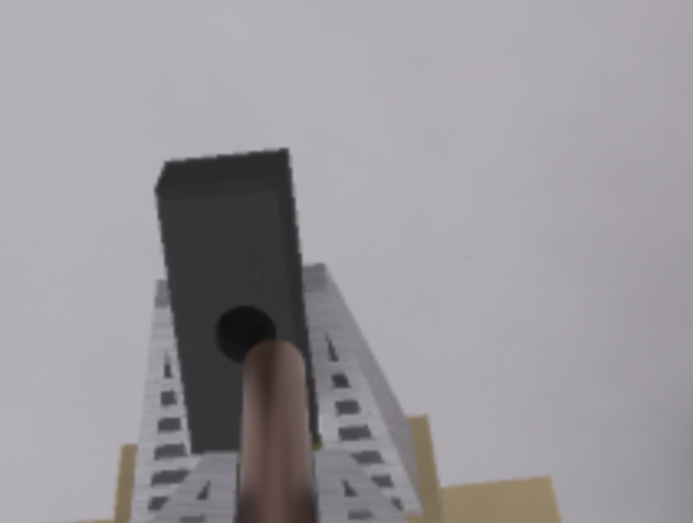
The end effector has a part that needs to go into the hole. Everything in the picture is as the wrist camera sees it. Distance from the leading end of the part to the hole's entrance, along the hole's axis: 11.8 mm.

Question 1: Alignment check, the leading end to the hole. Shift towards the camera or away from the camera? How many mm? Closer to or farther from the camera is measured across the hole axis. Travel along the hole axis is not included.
away, 0.7 mm
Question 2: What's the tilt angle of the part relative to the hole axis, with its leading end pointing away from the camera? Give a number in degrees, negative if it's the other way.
0
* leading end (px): (274, 368)
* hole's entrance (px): (245, 334)
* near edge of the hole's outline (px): (247, 305)
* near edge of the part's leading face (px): (276, 339)
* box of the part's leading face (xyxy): [243, 339, 304, 396]
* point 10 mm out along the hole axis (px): (241, 364)
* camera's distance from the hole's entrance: 18.4 cm
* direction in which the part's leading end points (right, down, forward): [-0.03, -0.22, 0.98]
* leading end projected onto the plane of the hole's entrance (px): (276, 332)
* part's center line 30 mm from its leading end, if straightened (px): (267, 485)
